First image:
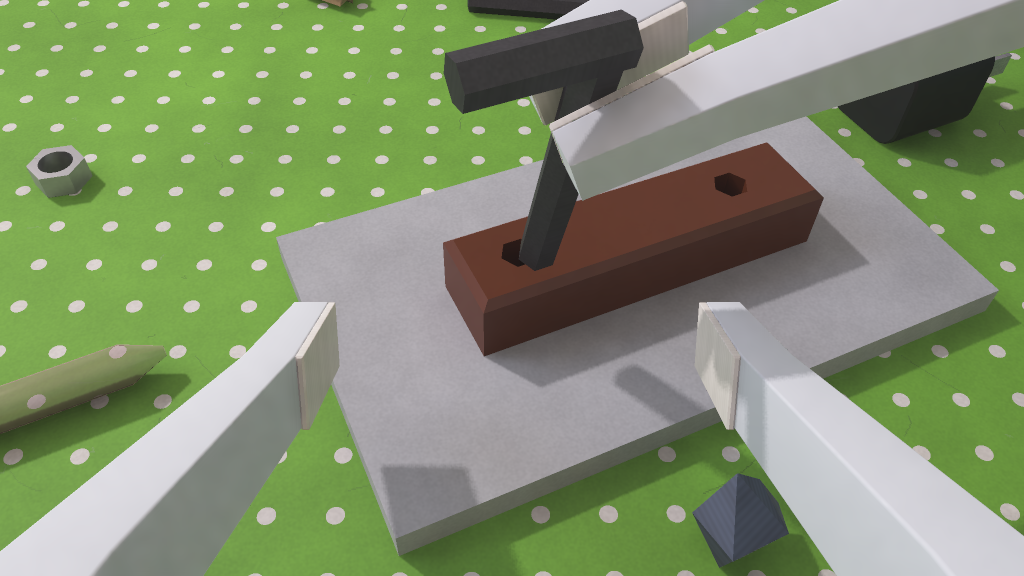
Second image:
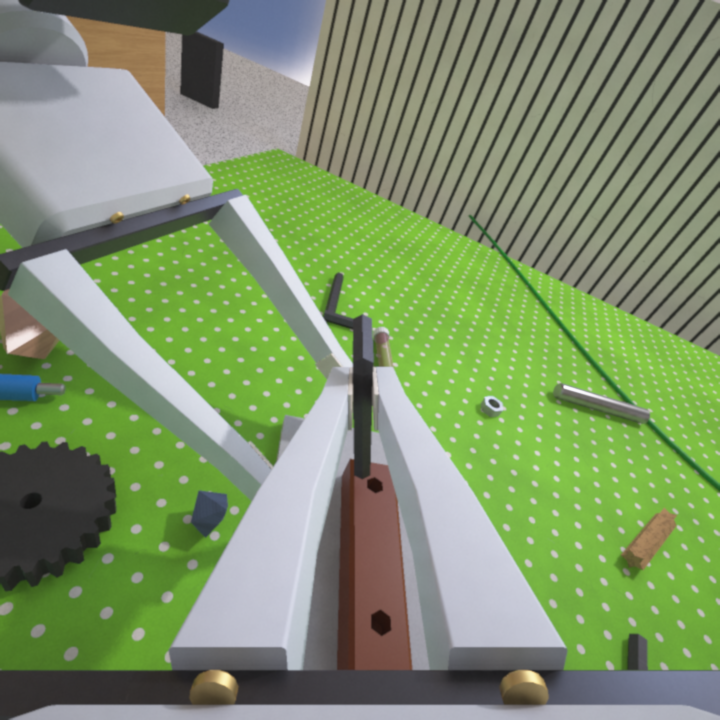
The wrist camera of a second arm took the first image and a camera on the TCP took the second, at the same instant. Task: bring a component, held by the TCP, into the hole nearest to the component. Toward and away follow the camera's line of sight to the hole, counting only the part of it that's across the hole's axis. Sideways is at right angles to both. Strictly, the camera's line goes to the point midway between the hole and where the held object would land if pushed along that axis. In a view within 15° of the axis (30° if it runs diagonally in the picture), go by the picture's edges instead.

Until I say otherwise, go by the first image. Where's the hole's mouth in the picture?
[519, 252]

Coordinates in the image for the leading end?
[536, 254]

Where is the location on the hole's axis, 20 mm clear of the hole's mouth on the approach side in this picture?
[522, 183]

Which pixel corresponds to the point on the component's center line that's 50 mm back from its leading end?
[583, 105]

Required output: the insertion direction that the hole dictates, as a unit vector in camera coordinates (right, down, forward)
[-0.02, 0.66, 0.75]

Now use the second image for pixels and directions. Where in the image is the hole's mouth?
[374, 485]

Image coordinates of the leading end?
[362, 472]

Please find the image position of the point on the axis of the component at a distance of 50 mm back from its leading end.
[362, 388]

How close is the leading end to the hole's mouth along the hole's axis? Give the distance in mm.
7.5 mm

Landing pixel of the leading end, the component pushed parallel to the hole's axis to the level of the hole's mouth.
[357, 481]

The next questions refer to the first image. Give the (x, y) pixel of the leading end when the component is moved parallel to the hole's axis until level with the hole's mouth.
[535, 278]

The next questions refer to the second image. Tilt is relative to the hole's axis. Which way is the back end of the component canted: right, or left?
It's canted left.

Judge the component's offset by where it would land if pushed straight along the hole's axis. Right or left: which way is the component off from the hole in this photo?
It's off to the left.

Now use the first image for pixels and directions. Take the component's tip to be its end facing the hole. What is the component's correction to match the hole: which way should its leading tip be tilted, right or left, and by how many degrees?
Right, 7 degrees
